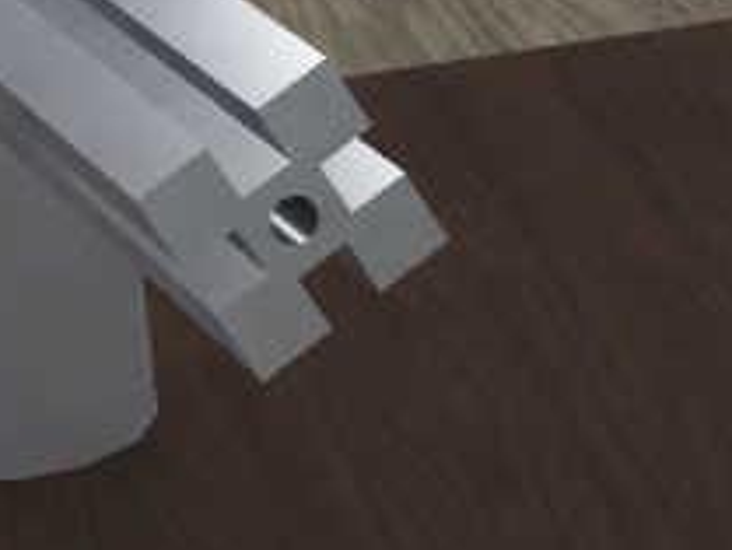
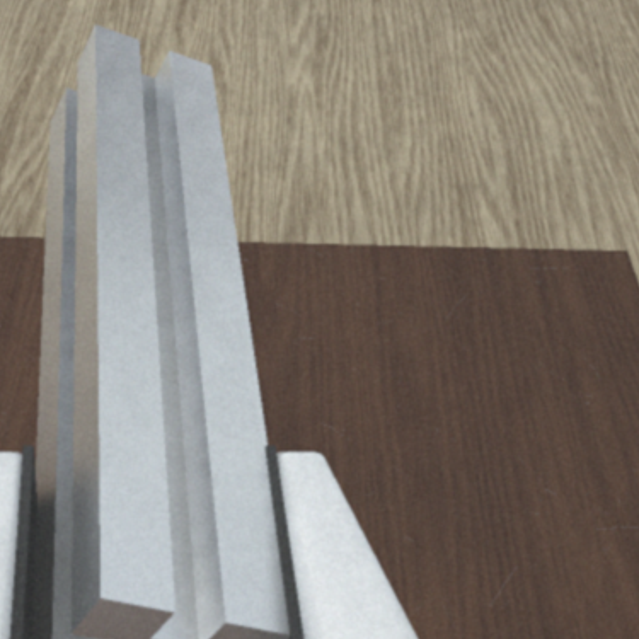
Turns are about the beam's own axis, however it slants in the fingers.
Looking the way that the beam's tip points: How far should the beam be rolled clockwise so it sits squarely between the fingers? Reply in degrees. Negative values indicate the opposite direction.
-22

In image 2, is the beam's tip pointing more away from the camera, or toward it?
Away

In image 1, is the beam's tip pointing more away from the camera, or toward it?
Toward
